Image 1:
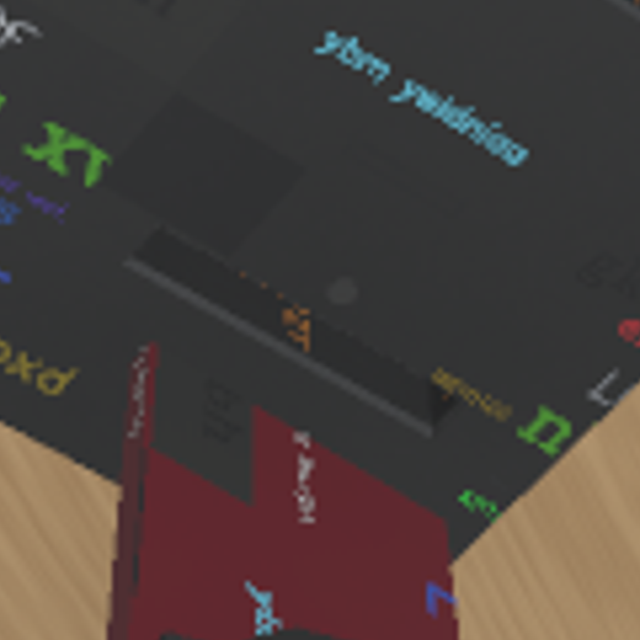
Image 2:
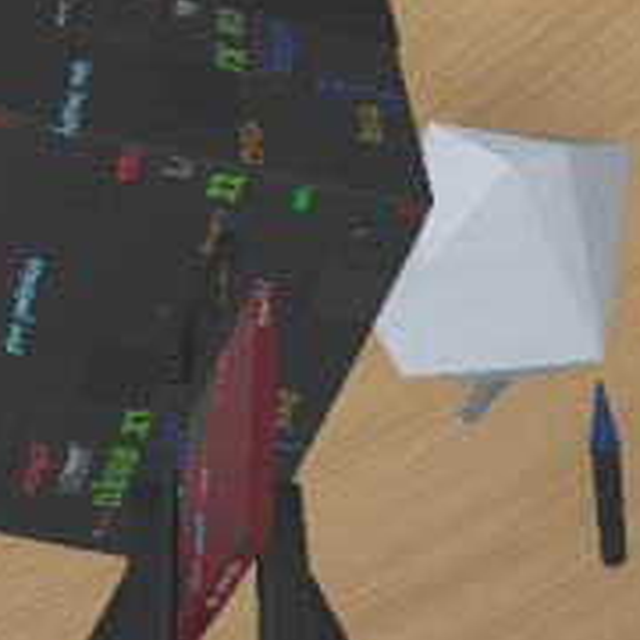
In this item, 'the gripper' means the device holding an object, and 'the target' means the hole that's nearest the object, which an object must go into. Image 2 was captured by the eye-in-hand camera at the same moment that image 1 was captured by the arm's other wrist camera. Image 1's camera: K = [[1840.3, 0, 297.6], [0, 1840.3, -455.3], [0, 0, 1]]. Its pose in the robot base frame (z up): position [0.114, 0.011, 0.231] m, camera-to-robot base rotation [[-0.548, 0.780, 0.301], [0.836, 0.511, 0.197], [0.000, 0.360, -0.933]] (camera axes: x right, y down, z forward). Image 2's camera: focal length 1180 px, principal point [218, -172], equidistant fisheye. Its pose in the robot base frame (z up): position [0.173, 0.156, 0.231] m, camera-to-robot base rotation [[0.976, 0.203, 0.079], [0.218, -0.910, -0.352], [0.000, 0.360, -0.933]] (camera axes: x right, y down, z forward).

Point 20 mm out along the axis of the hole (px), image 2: [205, 453]
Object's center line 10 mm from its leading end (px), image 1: [294, 572]
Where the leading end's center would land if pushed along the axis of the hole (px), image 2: [230, 313]
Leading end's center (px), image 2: [231, 354]
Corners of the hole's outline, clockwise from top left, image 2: [223, 234], [252, 240], [192, 389], [166, 384]
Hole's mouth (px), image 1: [298, 334]
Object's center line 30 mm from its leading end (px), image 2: [215, 584]

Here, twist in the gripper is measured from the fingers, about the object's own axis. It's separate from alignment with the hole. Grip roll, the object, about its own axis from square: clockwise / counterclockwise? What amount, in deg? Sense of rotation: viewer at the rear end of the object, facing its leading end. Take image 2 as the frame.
Clockwise, 17.4°
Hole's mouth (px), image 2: [207, 316]
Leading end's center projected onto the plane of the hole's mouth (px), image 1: [291, 364]

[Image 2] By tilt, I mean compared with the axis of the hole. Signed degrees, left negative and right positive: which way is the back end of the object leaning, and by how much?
-3.1°

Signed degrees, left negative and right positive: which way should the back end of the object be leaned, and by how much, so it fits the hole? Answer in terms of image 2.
+3.1°
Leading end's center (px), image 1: [291, 441]
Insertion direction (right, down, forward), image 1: [0.00, -0.36, 0.93]
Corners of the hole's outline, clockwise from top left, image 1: [158, 231], [460, 404], [432, 432], [130, 262]

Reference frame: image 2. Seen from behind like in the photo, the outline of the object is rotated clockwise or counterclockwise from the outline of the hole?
clockwise

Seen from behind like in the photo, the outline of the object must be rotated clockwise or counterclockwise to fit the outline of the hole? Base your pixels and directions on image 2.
counterclockwise

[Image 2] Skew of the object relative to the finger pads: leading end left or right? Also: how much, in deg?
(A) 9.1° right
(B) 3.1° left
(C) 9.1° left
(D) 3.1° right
D

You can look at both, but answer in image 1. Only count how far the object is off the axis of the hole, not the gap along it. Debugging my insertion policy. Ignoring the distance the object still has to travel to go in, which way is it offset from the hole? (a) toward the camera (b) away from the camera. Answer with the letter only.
b

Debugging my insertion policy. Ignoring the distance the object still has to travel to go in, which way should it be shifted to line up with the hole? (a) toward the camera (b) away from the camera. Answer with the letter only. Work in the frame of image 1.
a
